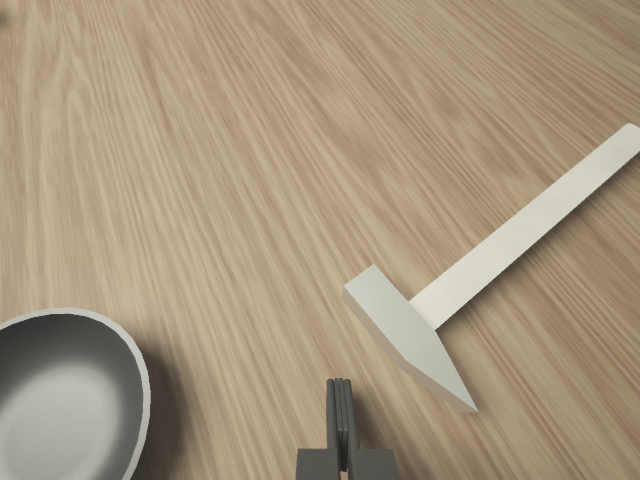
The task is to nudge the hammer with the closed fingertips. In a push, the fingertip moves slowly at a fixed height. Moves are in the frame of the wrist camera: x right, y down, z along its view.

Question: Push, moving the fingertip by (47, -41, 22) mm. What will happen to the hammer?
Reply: It slides along with almost no turn.

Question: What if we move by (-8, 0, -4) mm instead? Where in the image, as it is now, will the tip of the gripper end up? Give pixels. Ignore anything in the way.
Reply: (320, 399)
